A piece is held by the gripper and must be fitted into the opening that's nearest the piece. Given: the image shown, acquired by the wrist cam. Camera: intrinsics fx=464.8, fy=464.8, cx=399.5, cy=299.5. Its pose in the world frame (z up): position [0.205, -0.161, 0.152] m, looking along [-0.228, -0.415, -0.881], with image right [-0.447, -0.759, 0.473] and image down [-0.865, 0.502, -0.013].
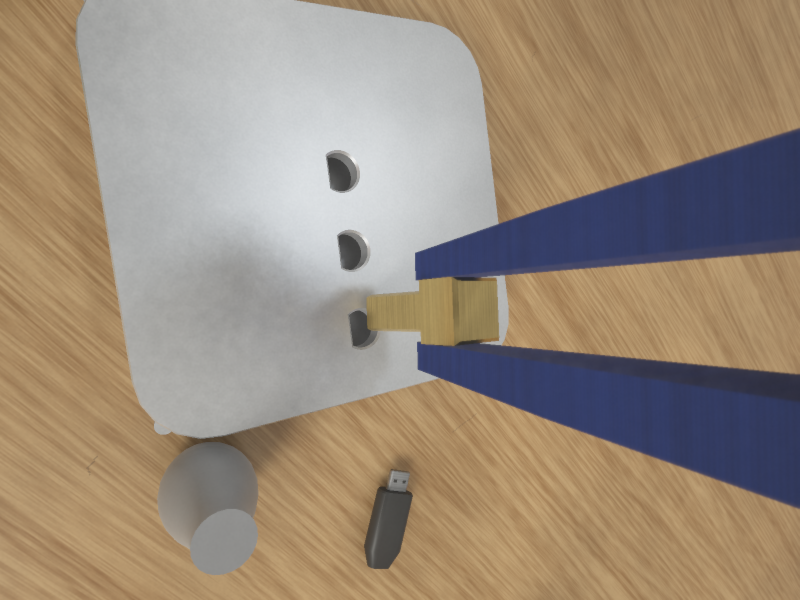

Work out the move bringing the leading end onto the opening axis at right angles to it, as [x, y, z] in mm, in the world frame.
[-2.3, 5.8, 0.0]
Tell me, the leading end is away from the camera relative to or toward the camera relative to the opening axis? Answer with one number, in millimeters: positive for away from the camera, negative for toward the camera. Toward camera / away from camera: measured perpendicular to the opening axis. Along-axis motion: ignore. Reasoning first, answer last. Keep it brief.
Leading end at (374, 312), opening at (362, 328)
Gap along the axis ≈ 1.2 mm
Pushed straight in, it lands at (373, 312)
Its miss has a component of 10.2 px away from the camera
Scale that way ≈ 2.92 px/mm
Offset = 10.2 / 2.92 = 3.5 mm
Final answer: 3.5
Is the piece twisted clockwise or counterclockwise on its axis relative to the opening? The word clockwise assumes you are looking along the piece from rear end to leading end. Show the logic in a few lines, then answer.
Across its leading end, its midline runs from (374, 294) to (375, 330)
Matched to the opening, that would run from (372, 294) to (377, 330)
So it's rolled about 7° clockwise
Final answer: Clockwise
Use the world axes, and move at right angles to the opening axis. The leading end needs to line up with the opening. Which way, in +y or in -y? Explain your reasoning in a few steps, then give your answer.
Move down in the image ≈ 5.2 mm, along [-0.82, 0.57, 0.00]
Move away from the camera ≈ -3.5 mm, along [-0.57, -0.82, 0.00]
y: 5.2 × 0.57 + -3.5 × -0.82 = 5.8 mm
Final answer: +y
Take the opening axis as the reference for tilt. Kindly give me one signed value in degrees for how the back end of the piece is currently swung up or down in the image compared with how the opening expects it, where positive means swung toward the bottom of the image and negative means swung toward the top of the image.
-2°
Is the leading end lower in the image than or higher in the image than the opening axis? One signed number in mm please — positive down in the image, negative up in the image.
-5.2
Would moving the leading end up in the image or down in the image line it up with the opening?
Down
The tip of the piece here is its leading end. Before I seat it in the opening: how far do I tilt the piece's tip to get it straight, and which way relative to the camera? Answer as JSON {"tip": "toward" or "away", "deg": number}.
{"tip": "away", "deg": 11}
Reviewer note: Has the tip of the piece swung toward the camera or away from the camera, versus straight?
The tip has swung 11° toward the camera.
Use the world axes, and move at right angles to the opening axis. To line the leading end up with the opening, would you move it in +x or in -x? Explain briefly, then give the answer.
Move down in the image ≈ 5.2 mm, along [-0.82, 0.57, 0.00]
Move away from the camera ≈ -3.5 mm, along [-0.57, -0.82, 0.00]
x: 5.2 × -0.82 + -3.5 × -0.57 = -2.3 mm
Final answer: -x
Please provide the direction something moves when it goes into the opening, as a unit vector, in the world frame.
[0.00, 0.00, -1.00]
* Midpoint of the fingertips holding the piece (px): (428, 310)
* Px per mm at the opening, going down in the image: 3.2
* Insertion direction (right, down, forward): [-0.47, 0.01, 0.88]
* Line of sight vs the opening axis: 24°
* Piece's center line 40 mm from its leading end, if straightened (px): (446, 314)
